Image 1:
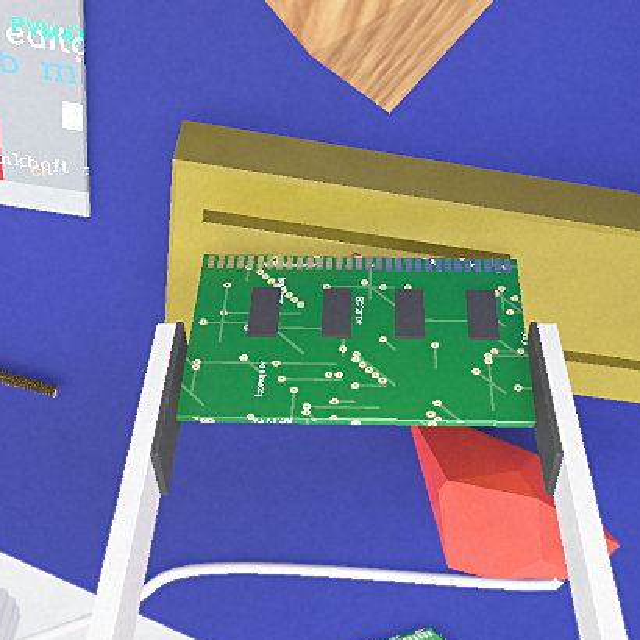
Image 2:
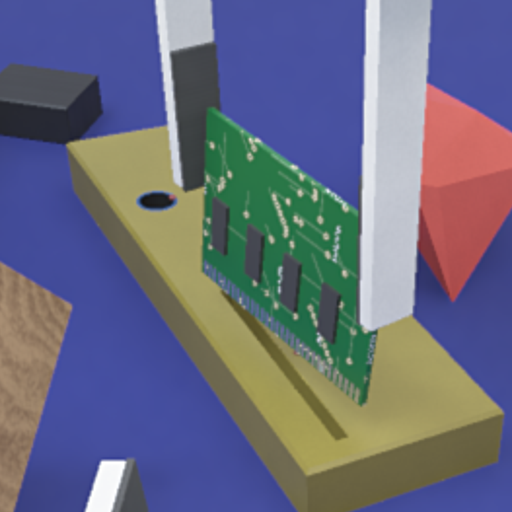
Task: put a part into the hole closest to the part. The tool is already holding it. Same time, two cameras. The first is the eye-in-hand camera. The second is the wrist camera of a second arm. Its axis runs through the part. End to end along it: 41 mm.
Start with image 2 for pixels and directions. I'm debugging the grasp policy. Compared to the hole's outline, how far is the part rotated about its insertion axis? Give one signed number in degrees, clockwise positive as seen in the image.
-10.4°
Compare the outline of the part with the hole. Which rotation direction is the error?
Counterclockwise
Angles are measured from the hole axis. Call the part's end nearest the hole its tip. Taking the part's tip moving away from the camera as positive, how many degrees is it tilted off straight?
-2.7°
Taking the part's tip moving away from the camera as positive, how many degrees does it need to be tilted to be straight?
2.7°
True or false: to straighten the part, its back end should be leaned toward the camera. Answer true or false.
true
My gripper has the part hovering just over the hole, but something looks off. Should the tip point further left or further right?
Further right.
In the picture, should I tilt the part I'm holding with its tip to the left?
No
